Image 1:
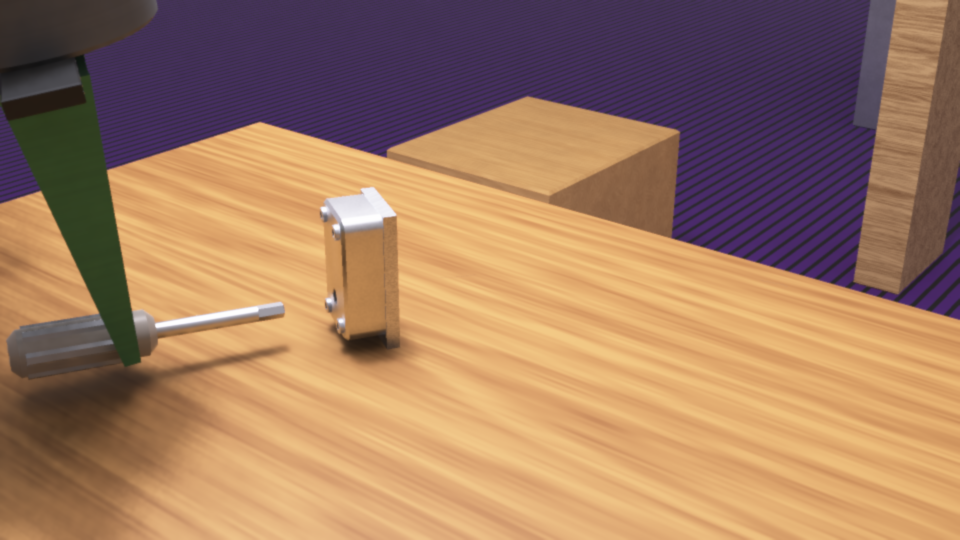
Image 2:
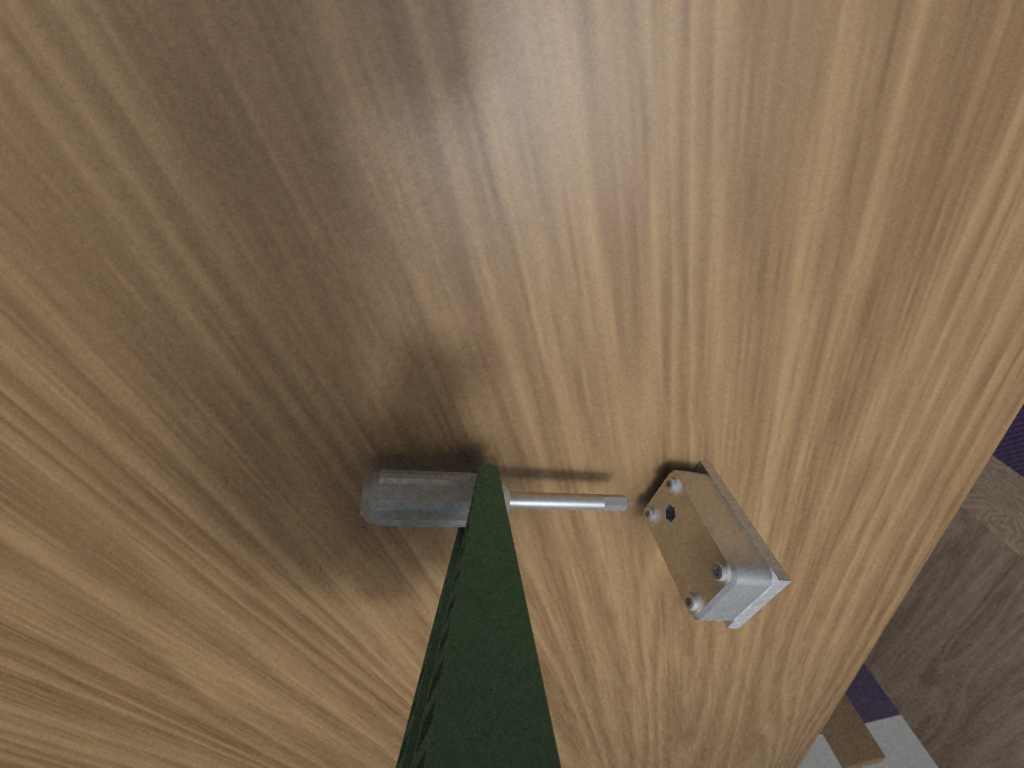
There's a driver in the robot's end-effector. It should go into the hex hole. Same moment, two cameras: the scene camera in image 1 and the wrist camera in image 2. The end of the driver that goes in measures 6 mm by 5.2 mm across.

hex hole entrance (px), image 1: (334, 296)
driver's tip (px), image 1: (283, 309)
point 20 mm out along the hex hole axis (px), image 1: (282, 304)
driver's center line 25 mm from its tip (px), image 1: (216, 320)
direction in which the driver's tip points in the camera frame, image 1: [0.90, -0.15, 0.40]
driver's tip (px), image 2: (624, 502)
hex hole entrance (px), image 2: (669, 513)
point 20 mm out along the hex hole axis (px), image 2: (625, 508)
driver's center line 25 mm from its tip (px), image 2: (564, 501)
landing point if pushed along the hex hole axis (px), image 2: (667, 507)
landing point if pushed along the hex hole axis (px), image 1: (334, 301)
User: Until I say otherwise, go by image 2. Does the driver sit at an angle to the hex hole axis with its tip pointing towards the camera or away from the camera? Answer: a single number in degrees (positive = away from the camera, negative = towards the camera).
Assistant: -2.4
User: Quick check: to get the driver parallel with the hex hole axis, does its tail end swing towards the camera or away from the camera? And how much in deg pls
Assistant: 2.4° towards
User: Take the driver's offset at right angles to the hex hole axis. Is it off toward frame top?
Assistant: Yes
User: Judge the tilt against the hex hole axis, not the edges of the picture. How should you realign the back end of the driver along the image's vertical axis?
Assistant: Tilt it up
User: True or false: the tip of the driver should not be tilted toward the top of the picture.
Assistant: True
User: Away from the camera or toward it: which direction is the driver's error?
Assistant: Away from the camera.
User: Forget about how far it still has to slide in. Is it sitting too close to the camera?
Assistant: No
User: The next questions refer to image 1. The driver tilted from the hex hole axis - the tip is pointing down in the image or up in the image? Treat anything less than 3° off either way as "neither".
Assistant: neither
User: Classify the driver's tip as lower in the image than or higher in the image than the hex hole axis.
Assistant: lower
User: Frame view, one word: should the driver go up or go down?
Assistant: up
